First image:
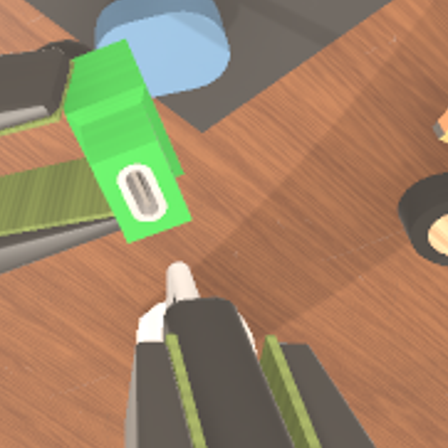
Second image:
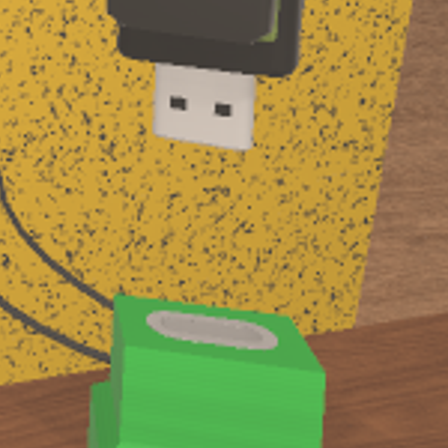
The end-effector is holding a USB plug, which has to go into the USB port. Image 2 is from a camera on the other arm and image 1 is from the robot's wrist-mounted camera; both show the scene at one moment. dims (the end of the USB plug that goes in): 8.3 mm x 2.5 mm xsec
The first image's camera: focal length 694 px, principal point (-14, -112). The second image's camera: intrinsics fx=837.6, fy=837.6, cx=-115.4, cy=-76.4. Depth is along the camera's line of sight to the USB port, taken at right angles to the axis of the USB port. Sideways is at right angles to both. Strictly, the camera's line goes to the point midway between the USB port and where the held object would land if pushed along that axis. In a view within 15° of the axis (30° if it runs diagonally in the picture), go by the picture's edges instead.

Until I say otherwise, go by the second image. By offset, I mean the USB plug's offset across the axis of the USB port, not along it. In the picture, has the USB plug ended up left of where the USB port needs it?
Yes
